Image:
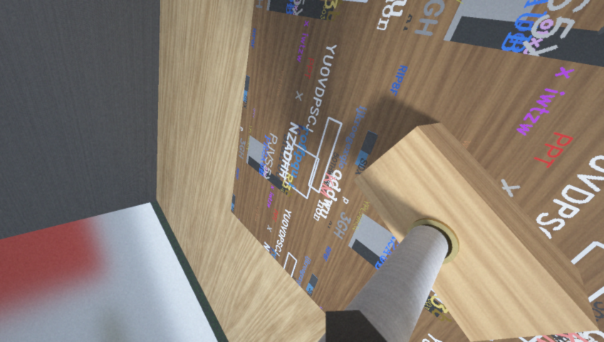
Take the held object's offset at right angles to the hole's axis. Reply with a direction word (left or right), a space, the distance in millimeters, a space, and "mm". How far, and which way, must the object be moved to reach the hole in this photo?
right 1.2 mm
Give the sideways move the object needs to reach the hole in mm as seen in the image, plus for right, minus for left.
+1.2 mm
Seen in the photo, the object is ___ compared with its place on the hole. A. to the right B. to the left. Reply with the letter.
B
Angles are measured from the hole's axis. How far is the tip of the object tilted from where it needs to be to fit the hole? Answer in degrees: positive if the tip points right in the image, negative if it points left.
-2°
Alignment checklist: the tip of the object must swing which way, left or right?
right
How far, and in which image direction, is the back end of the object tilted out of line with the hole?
2° to the right
